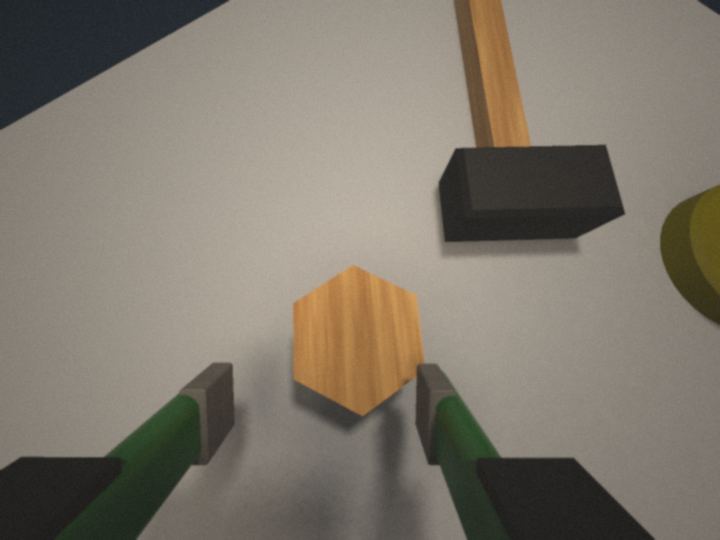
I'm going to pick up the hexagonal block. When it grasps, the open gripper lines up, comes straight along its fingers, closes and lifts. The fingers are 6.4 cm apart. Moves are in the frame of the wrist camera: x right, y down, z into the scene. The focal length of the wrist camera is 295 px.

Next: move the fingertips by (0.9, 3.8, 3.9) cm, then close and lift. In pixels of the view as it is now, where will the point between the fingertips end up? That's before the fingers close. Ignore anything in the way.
(353, 439)

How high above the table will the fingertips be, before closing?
1.2 cm

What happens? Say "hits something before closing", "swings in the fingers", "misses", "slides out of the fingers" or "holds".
misses

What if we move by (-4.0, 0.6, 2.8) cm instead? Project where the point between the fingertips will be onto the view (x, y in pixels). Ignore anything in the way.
(243, 381)

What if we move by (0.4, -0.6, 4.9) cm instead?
(344, 341)

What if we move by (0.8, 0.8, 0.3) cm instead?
(348, 413)

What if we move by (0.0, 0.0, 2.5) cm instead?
(332, 370)

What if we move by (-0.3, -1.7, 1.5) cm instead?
(321, 336)

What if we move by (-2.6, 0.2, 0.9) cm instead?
(260, 389)
